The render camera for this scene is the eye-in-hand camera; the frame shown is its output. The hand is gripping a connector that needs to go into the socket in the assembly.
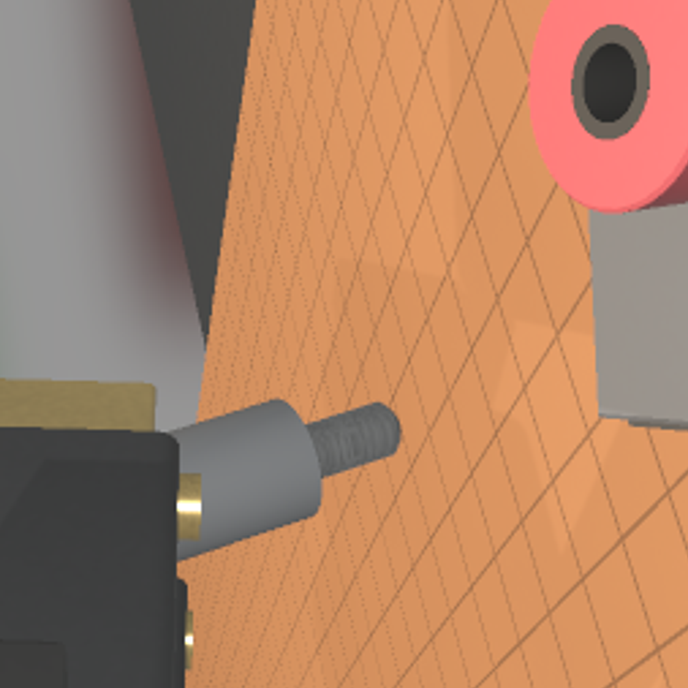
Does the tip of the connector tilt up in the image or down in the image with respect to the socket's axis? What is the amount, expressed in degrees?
6° up

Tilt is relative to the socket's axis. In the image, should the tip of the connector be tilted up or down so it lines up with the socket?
down

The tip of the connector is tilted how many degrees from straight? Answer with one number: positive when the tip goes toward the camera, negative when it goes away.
+5°

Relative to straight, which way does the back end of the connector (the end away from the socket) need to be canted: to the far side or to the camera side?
Camera side

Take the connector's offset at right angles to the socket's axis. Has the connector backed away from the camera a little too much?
Yes

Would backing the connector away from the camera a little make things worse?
Yes
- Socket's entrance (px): [609, 83]
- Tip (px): [391, 426]
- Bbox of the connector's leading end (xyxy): [380, 407, 401, 445]
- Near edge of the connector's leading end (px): [400, 426]
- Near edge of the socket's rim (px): [637, 74]
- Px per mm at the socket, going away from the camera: 9.8
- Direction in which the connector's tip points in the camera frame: [0.92, -0.31, 0.25]

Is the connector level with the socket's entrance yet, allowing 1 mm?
No
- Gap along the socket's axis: 4 mm
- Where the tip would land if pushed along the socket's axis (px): [426, 418]
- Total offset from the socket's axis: 39 mm
